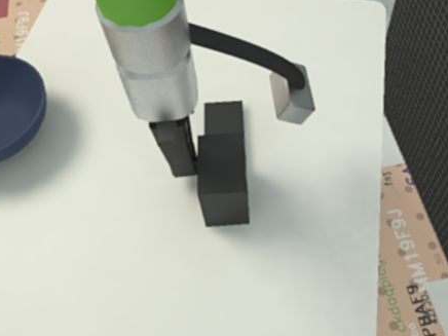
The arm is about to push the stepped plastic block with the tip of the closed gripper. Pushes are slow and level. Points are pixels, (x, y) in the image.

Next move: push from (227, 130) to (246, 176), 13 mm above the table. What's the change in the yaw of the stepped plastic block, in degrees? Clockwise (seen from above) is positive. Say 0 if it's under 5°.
14
